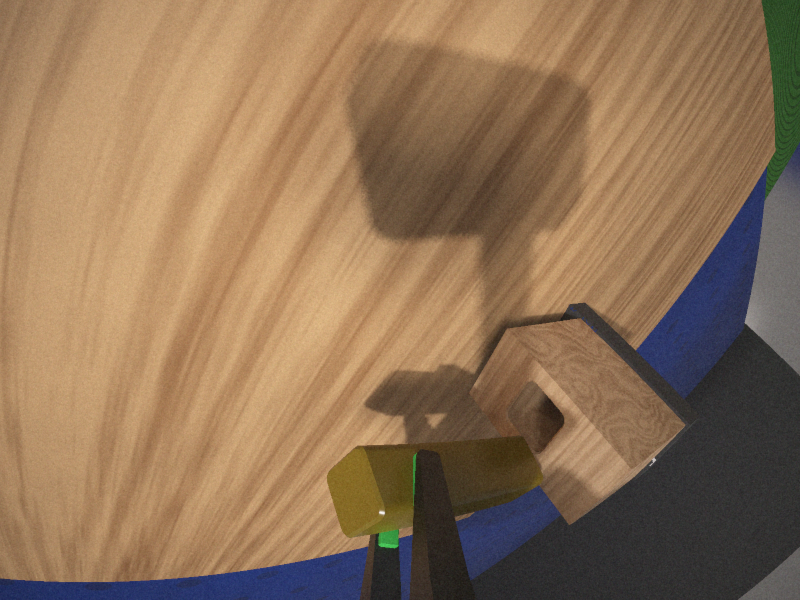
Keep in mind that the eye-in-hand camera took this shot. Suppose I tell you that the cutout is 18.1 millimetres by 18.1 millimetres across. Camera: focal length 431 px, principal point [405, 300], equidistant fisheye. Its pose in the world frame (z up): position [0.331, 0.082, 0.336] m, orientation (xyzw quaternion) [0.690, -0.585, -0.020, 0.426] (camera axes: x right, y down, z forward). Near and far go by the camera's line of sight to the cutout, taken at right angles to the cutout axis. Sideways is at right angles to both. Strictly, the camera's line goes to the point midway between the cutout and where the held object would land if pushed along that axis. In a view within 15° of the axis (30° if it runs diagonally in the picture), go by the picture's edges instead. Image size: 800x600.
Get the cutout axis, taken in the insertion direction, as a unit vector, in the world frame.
[0.00, -1.00, 0.00]
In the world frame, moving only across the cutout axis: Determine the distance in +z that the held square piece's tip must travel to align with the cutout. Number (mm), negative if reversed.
-7.8
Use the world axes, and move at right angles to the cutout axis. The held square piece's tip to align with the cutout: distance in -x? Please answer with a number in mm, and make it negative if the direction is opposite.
-16.1
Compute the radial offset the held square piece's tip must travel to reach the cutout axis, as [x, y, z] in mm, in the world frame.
[16.1, 0.0, -7.8]
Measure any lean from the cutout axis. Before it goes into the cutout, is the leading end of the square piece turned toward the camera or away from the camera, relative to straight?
away
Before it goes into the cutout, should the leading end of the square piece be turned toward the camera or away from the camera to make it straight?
toward
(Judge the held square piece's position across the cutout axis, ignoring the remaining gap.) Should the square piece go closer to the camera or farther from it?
Closer
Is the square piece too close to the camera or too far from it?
Too far
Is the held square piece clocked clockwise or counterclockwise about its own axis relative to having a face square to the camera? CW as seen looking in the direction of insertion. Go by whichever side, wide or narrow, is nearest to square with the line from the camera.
counterclockwise
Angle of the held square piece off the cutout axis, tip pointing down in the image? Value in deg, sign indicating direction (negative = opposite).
8.4
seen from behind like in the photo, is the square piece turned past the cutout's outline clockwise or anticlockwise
clockwise
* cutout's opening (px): [533, 417]
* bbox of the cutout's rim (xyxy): [503, 377, 566, 456]
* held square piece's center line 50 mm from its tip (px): [395, 488]
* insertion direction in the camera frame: [0.82, -0.05, 0.56]
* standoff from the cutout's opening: 4.0 mm
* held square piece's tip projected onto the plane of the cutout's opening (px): [522, 465]
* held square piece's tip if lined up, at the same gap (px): [525, 420]
